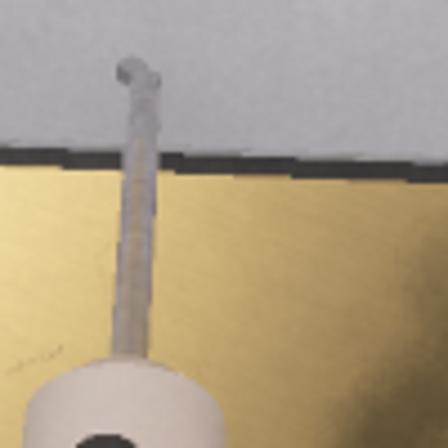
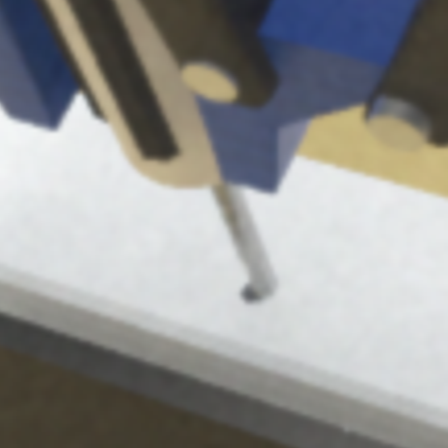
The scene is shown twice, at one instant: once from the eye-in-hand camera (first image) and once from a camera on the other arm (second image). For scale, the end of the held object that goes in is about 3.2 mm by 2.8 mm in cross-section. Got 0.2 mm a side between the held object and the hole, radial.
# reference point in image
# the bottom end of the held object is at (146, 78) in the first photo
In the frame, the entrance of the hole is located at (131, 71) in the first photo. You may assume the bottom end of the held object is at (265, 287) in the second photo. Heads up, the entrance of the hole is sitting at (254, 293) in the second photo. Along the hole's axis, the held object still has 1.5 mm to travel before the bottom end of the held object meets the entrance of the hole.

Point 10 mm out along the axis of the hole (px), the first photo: (126, 110)
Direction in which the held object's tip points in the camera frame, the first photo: [0.03, -0.68, 0.73]
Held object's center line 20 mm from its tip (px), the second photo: (234, 210)
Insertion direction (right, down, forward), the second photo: [0.06, 0.68, 0.73]
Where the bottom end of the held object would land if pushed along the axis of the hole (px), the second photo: (265, 296)
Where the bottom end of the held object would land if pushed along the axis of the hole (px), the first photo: (146, 72)
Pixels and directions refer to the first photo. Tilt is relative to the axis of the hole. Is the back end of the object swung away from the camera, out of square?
Yes
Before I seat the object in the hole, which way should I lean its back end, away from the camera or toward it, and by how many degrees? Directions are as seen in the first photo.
Toward the camera, by 21 degrees.
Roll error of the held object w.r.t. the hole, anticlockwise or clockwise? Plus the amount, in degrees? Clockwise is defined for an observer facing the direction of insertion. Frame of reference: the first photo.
Can't tell exactly from this view: probably between 21° clockwise and 14° anticlockwise. A closer look or another angle would help.
